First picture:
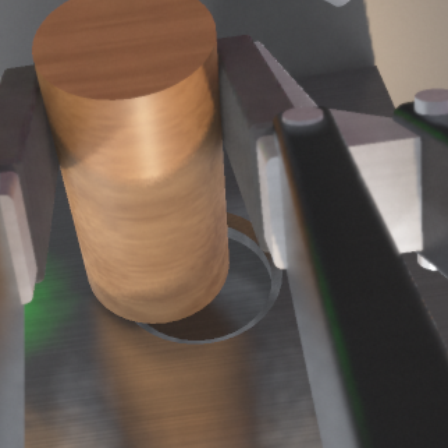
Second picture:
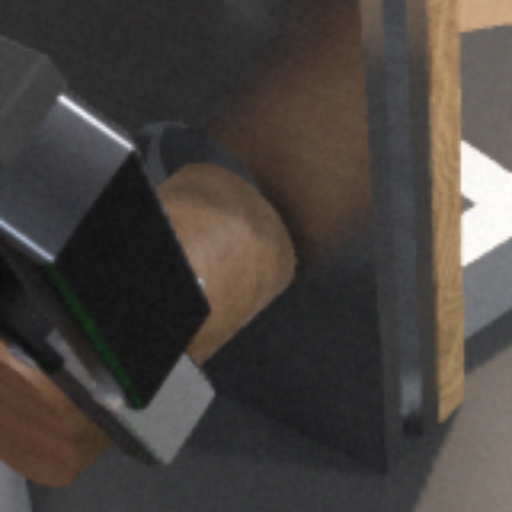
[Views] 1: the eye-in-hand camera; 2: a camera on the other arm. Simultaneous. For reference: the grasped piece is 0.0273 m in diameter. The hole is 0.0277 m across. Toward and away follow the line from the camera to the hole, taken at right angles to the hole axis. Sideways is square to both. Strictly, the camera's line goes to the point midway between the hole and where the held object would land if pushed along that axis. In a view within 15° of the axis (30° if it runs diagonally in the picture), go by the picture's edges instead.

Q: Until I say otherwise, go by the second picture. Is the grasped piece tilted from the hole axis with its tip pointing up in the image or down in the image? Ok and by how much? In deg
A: 1° down

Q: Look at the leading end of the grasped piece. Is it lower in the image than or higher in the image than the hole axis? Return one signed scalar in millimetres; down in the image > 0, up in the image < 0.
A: 7.3

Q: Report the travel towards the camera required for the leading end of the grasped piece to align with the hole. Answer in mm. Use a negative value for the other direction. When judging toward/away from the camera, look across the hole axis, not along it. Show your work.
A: The second picture: tip at (232, 229), hole at (203, 199)
The first picture: tip at (157, 262), hole at (198, 272)
Let g be the gap along the axis, d the offset away from the second picture's camera, and s the offset downward in the second picture
s ≈ 7.3 mm
In the second picture it looks -0.3 mm out along the axis: 0.83 g + 0.56 d - 0.01 s = -0.3
In the first picture it looks -7.4 mm across the axis (right is positive): 0.6 d - 0.8 s = -7.4
Solving: g = 1.5 mm, d = -2.6 mm
Answer: -2.6
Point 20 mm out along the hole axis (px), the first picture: (189, 202)
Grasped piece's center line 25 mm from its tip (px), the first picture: (144, 174)
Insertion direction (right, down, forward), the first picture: [0.13, 0.70, 0.70]
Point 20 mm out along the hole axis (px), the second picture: (128, 264)
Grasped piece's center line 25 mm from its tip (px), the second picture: (137, 311)
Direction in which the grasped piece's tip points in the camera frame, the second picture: [0.52, -0.58, 0.63]
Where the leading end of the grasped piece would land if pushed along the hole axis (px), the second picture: (237, 224)
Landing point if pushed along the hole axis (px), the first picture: (158, 267)

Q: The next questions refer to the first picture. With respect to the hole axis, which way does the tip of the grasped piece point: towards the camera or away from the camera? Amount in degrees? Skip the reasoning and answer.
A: 1° away

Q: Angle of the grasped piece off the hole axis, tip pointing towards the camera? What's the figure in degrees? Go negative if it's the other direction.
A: -1
